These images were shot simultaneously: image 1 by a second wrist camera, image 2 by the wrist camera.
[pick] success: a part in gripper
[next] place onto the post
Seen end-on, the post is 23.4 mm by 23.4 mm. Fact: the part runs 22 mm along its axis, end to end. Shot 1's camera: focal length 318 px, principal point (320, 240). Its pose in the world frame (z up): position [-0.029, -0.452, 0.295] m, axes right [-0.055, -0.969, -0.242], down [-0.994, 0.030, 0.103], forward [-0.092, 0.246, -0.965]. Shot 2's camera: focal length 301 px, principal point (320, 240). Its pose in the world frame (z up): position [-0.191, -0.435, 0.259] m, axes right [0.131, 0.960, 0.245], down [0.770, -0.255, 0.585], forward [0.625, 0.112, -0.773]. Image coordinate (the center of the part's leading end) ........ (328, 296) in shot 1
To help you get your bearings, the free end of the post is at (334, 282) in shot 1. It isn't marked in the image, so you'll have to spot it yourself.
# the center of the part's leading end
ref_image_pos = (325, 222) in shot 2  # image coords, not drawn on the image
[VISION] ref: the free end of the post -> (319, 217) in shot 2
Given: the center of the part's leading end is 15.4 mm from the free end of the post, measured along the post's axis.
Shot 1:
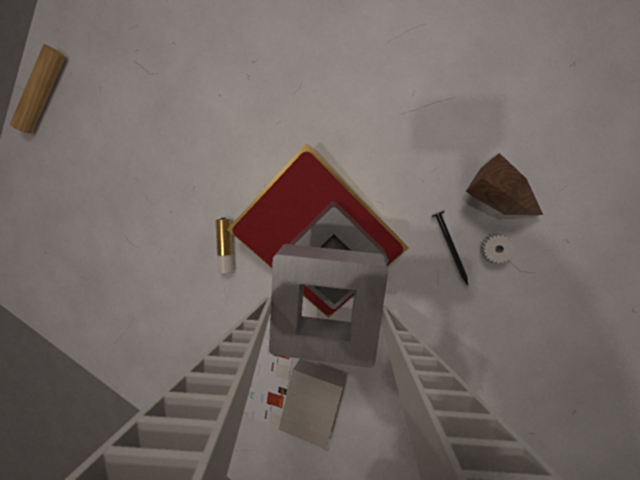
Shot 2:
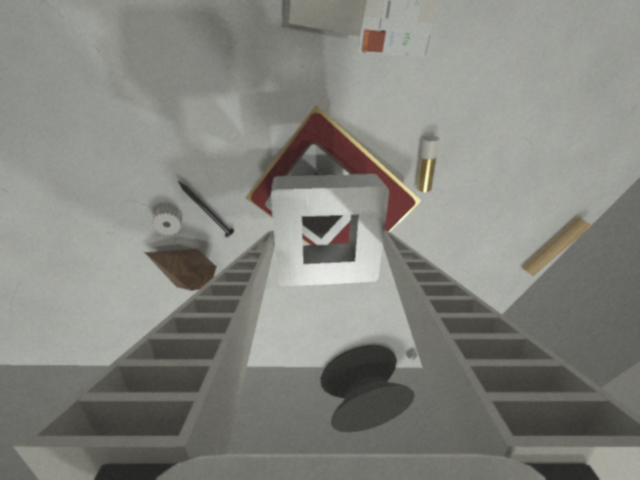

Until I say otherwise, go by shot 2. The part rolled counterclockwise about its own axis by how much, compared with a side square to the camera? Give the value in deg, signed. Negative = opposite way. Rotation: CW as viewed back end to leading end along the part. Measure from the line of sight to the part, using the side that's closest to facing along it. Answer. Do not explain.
-13
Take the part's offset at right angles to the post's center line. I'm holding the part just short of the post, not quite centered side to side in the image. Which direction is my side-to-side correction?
Leftward.
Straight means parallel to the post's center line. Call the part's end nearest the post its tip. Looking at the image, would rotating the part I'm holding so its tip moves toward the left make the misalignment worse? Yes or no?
Yes
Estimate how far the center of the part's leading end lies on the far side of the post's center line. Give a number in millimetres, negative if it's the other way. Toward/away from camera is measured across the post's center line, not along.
-2.0
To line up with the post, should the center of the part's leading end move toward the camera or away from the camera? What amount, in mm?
2.0 mm away
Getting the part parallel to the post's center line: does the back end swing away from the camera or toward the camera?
Toward
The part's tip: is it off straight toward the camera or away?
Toward, by 4°.
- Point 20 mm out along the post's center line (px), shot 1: (335, 297)
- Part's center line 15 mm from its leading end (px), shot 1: (326, 307)
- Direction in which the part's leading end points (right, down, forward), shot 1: [0.10, -0.25, 0.96]
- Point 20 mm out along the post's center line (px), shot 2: (319, 229)
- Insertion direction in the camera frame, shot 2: [-0.01, -0.43, 0.90]
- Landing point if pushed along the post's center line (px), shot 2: (324, 214)
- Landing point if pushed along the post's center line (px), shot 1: (328, 284)
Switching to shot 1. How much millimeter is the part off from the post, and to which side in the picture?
4.1 mm to the left
